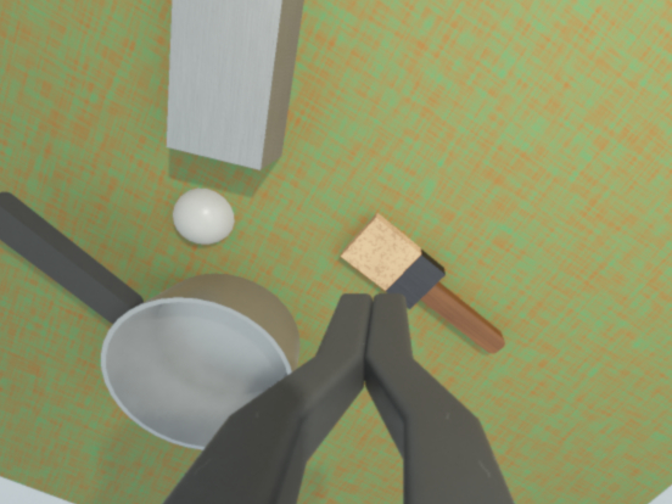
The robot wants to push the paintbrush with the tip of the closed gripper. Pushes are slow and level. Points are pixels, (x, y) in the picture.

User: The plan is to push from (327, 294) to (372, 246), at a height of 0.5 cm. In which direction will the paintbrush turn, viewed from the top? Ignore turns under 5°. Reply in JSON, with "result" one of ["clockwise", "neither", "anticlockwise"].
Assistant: {"result": "clockwise"}
